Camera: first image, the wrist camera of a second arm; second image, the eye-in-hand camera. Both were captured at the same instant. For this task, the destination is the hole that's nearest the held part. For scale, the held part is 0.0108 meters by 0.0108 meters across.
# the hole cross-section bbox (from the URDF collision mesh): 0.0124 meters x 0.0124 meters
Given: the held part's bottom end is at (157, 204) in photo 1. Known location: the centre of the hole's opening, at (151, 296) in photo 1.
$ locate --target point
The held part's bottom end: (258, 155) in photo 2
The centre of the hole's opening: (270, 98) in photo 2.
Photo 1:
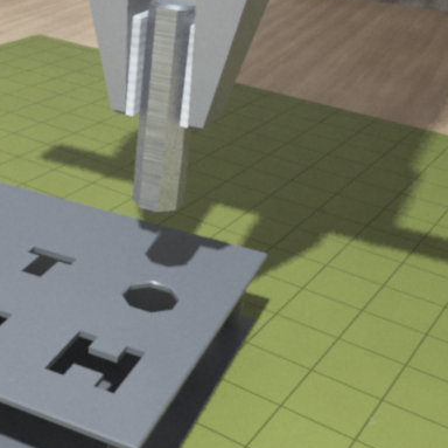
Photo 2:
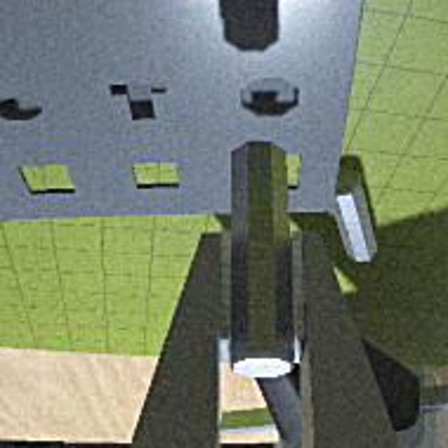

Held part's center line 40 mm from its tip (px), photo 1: (175, 26)
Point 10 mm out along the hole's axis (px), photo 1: (155, 259)
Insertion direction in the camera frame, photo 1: [-0.05, 0.87, 0.49]
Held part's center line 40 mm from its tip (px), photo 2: (261, 340)
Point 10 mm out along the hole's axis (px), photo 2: (271, 132)
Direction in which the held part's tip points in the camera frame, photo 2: [0.00, -0.88, 0.47]
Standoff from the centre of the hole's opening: 20.6 mm
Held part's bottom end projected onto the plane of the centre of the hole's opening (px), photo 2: (256, 80)
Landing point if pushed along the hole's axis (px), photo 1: (149, 281)
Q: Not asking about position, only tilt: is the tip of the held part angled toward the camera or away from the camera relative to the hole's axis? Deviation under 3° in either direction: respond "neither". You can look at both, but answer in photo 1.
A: neither
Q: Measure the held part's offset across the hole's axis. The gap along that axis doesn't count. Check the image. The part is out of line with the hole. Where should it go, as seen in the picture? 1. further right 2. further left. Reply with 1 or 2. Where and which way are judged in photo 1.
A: 1
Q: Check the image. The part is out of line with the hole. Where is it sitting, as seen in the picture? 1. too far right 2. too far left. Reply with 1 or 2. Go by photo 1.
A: 2
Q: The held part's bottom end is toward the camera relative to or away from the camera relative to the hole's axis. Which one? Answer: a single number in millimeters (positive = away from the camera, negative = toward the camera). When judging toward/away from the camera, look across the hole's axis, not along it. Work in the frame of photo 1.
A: 6.8
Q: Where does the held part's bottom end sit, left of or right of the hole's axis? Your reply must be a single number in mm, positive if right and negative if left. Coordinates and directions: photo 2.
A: -2.8
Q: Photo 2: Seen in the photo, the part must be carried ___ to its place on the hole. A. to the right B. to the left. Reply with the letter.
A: A
